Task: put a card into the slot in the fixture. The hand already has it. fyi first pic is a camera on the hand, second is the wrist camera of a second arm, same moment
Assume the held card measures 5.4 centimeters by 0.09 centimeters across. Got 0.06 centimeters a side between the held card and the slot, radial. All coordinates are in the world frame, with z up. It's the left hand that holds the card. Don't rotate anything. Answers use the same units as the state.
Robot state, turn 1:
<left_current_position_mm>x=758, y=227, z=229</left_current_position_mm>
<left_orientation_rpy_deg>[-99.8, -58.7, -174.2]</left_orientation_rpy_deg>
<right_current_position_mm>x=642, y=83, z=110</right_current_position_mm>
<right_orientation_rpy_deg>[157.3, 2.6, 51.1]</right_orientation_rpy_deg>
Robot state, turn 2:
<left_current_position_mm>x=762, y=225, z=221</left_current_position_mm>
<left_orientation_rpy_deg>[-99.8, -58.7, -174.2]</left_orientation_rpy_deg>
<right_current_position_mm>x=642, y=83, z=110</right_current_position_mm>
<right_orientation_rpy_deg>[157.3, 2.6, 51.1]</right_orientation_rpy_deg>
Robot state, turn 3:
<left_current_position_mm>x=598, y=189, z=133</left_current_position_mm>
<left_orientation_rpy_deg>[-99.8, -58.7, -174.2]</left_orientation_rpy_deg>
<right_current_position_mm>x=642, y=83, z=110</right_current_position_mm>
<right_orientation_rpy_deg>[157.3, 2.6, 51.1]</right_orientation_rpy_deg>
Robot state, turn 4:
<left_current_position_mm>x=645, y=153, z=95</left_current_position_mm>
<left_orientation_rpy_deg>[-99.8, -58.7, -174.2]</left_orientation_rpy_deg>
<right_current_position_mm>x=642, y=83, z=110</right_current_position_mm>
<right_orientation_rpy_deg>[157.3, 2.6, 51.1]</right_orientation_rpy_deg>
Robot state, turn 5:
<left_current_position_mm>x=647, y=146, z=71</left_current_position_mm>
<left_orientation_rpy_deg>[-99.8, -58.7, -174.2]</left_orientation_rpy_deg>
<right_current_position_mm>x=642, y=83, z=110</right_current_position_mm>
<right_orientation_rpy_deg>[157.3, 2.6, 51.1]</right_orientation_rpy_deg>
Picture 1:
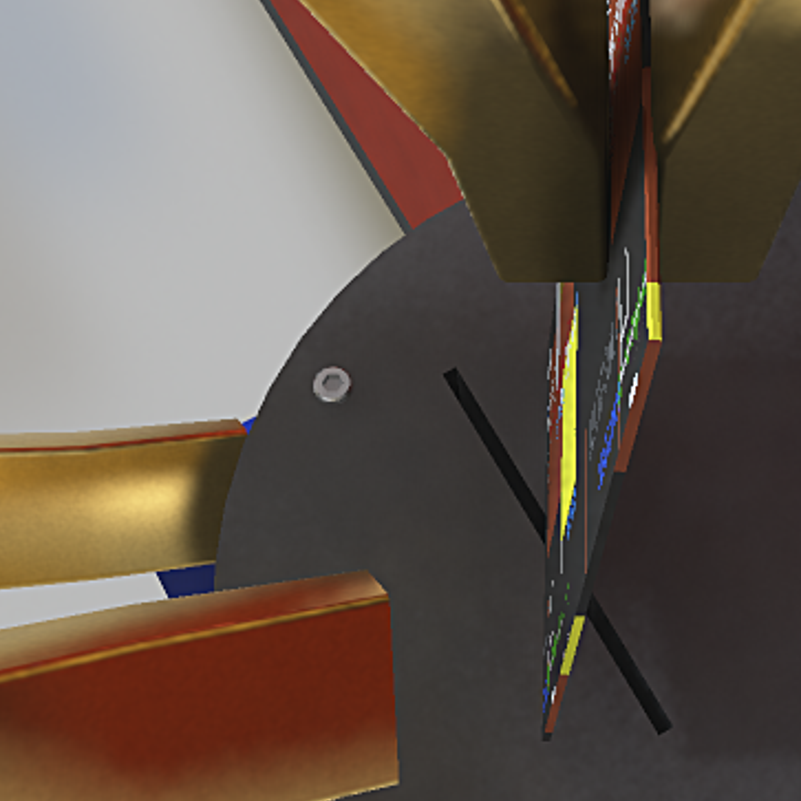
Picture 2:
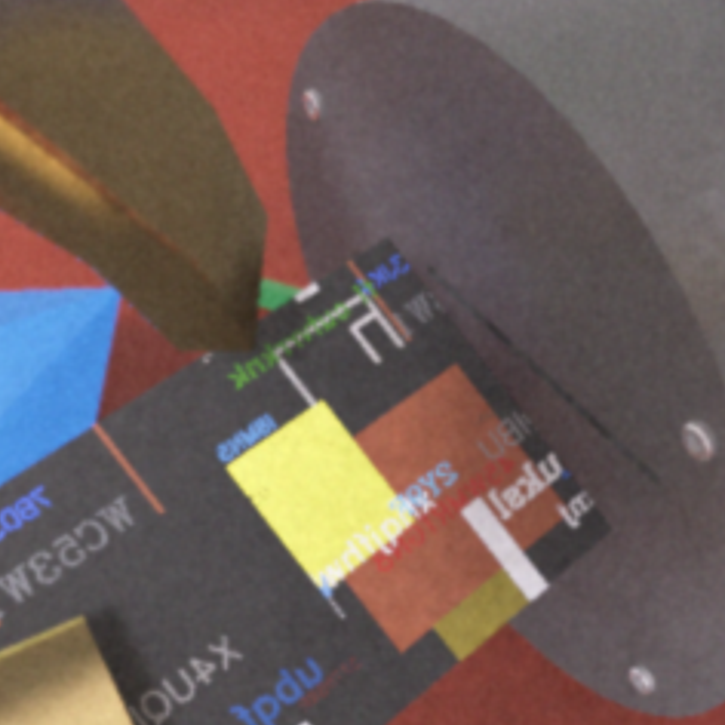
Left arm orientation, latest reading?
[-99.8, -58.7, -174.2]

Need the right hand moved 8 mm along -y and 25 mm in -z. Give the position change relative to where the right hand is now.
x=0, y=-8, z=-25

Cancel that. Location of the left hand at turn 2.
x=762, y=225, z=221

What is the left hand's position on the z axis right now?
71 mm
